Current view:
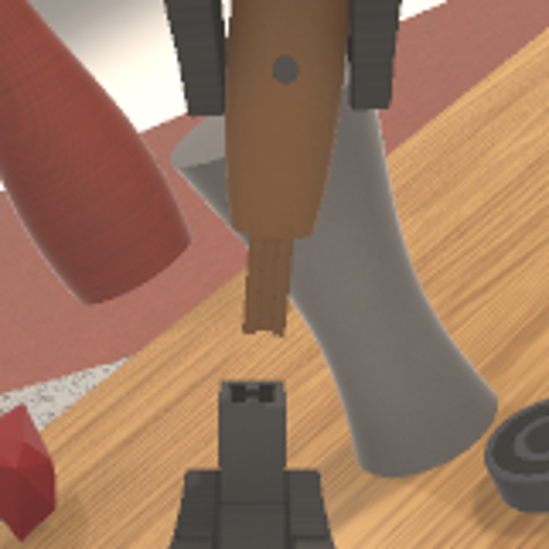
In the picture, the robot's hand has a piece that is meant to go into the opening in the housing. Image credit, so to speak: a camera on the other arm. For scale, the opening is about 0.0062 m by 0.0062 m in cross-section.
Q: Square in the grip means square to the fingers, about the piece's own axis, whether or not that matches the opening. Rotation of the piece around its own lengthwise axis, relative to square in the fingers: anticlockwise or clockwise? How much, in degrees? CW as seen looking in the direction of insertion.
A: Hard to tell from this view: probably between 33° clockwise and 5° anticlockwise. A closer look or another angle would help.

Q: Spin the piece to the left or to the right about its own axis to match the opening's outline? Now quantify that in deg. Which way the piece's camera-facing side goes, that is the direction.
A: Can't tell exactly from this view: probably between 8° left and 30° right. A closer look or another angle would help.

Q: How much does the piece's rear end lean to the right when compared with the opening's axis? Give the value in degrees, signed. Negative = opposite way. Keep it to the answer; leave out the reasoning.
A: 4

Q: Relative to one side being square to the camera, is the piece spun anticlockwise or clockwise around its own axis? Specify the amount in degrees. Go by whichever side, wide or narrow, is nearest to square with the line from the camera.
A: Unclear from this view: somewhere between 14° clockwise and 24° anticlockwise. I'd look again from closer, or from another side.
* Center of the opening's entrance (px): (252, 393)
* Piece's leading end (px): (264, 328)
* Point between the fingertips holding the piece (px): (288, 81)
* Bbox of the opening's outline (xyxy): [230, 384, 274, 402]
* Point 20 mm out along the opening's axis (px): (252, 256)
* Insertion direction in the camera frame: [0.00, 0.89, 0.46]
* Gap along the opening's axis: 0.0101 m
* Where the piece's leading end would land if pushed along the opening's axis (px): (263, 395)
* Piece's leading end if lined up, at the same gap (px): (252, 325)
